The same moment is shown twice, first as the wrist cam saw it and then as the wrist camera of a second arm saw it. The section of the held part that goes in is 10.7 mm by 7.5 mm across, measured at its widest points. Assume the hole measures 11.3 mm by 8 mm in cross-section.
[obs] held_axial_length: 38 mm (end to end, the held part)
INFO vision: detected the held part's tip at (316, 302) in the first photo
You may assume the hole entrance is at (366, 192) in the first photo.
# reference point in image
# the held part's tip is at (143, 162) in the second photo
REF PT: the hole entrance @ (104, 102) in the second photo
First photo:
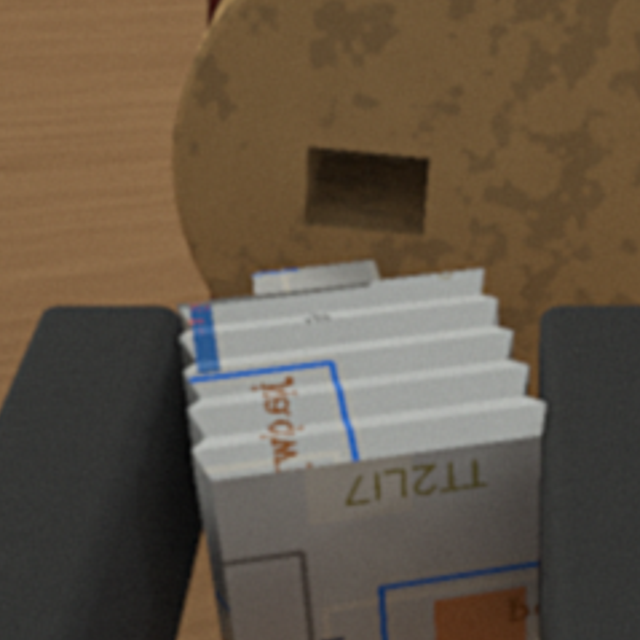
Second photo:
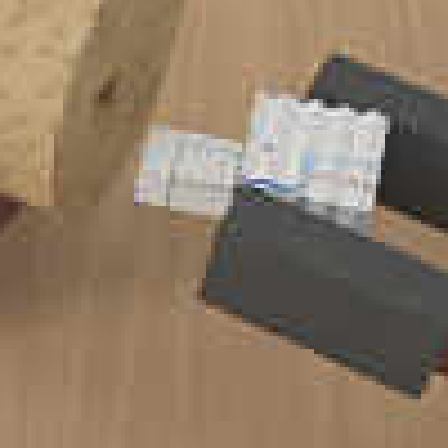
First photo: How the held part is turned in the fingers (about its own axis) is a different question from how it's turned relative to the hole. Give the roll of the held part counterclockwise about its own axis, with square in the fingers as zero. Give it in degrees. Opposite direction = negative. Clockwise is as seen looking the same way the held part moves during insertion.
0

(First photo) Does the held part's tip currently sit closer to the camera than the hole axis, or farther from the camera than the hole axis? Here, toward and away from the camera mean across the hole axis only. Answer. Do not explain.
Farther

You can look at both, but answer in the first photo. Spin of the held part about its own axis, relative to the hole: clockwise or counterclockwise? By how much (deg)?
6° counterclockwise

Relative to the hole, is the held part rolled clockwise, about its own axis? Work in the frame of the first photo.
No

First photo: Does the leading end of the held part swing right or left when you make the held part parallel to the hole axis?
Right
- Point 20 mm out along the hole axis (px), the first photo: (349, 297)
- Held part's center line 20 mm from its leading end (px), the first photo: (348, 425)
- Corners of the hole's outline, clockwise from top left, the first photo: (307, 146), (430, 158), (423, 236), (304, 225)
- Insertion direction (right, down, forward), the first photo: [-0.01, -0.57, 0.82]
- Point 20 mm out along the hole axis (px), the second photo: (212, 140)
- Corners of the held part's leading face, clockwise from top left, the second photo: (151, 127), (147, 158), (134, 198), (138, 167)
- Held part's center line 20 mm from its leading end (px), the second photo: (259, 186)
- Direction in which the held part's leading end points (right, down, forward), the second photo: [-0.96, -0.23, 0.17]
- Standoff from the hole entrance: 0.010 m
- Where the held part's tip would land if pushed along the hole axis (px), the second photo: (90, 143)
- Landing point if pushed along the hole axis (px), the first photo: (326, 251)
